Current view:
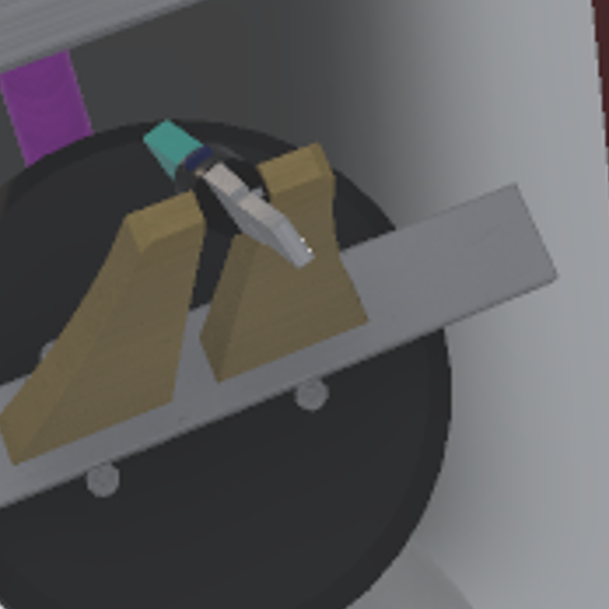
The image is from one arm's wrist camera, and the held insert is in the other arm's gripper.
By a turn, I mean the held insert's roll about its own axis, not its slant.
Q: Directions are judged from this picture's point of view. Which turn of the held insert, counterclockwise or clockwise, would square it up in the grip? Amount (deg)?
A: clockwise, 17°
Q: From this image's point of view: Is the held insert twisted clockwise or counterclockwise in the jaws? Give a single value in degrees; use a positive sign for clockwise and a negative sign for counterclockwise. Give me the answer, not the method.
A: -17
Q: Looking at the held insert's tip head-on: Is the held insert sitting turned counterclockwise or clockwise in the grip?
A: counterclockwise
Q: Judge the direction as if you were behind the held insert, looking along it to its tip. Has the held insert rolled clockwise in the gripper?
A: yes
